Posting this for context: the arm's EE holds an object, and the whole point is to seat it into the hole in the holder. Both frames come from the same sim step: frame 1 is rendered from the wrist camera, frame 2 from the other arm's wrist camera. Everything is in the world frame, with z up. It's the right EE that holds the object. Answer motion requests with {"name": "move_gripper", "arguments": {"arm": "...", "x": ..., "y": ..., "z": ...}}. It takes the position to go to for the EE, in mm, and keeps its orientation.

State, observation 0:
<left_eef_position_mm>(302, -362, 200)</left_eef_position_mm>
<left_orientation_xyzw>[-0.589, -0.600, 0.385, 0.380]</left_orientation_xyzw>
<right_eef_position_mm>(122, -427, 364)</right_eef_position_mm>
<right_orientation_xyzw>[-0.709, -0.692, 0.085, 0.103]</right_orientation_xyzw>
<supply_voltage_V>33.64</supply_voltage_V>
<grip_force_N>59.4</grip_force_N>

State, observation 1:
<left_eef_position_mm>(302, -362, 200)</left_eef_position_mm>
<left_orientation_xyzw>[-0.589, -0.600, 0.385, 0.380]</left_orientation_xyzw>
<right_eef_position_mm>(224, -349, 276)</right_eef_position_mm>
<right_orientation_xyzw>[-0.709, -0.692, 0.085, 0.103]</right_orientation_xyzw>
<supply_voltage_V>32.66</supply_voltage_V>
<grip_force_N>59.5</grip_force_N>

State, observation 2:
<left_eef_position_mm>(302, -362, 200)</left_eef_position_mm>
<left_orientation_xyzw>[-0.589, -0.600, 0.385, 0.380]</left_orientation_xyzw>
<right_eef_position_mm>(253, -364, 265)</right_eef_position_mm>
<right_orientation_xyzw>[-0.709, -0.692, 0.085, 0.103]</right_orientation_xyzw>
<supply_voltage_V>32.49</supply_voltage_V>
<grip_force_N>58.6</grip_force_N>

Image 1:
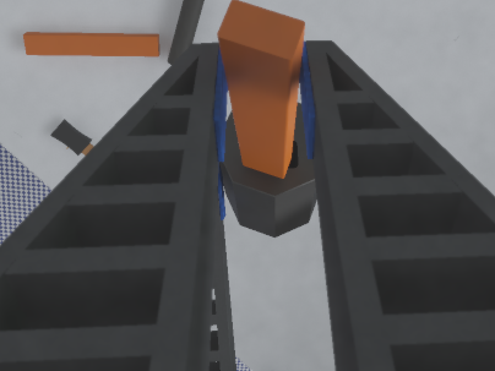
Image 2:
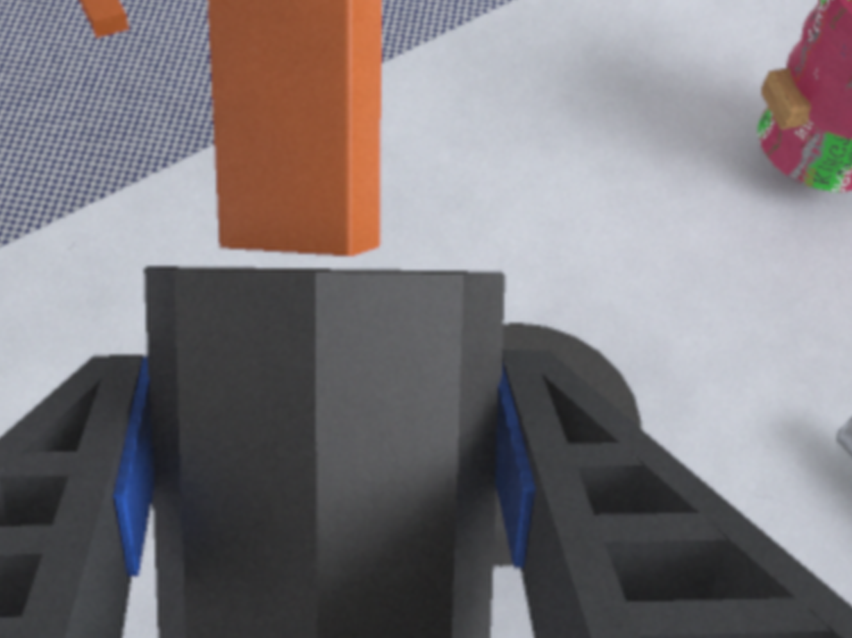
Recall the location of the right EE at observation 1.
(224, -349, 276)

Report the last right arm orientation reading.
[-0.709, -0.692, 0.085, 0.103]
